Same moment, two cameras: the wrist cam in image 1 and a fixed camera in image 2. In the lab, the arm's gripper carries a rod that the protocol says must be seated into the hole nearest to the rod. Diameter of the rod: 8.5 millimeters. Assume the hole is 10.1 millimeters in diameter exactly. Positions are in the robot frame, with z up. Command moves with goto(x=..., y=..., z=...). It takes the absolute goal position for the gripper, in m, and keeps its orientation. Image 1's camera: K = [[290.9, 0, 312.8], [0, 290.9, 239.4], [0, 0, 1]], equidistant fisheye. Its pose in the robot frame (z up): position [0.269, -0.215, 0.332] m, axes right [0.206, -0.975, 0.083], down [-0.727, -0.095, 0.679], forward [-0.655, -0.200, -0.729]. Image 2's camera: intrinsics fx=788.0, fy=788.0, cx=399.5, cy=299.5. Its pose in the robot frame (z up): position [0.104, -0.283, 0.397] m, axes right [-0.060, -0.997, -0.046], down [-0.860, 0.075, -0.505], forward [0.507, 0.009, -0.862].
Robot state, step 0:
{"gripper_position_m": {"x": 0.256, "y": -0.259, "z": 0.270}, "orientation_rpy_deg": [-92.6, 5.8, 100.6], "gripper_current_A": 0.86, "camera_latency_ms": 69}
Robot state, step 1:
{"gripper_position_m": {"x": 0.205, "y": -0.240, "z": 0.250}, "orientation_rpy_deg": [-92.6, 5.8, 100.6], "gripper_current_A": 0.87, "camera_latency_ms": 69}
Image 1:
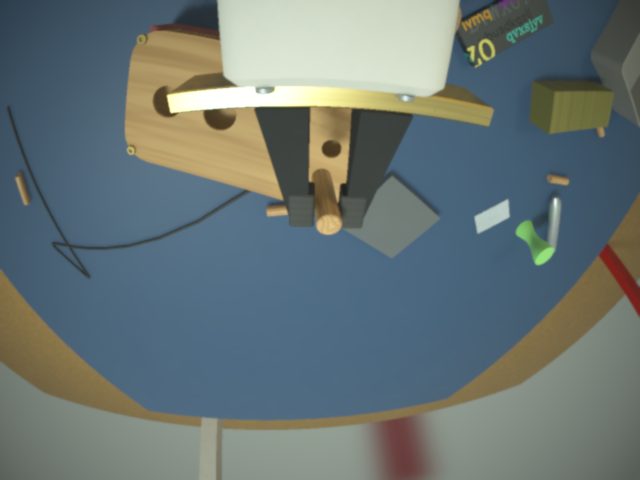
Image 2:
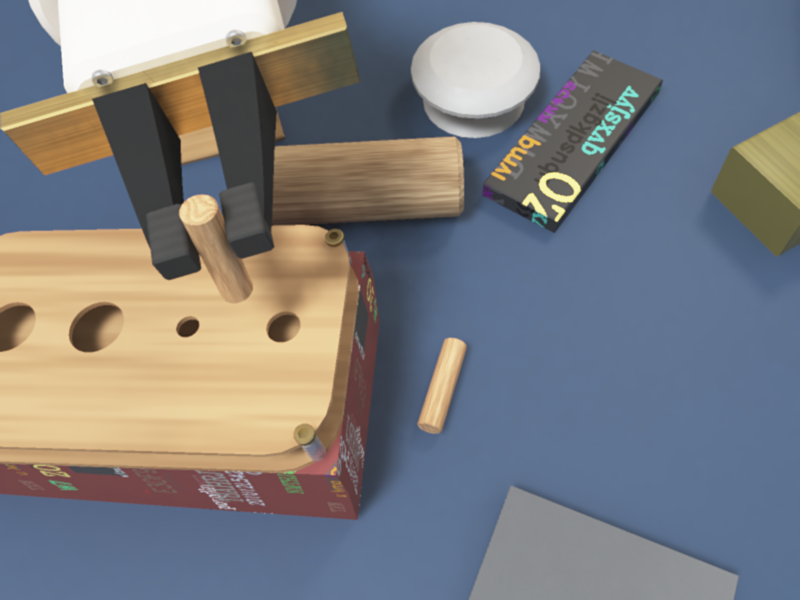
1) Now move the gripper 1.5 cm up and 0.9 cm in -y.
goto(x=0.205, y=-0.249, z=0.265)
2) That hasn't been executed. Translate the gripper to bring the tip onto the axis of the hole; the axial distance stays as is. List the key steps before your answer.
Now at {"x": 0.205, "y": -0.240, "z": 0.250}
Move by {"x": 0.003, "y": -0.005, "z": 0.000}
x: 0.205 + 0.003 = 0.208
y: -0.240 - 0.005 = -0.245
z: 0.250 + 0.000 = 0.250
So: goto(x=0.208, y=-0.245, z=0.250)
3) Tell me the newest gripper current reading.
0.87 A
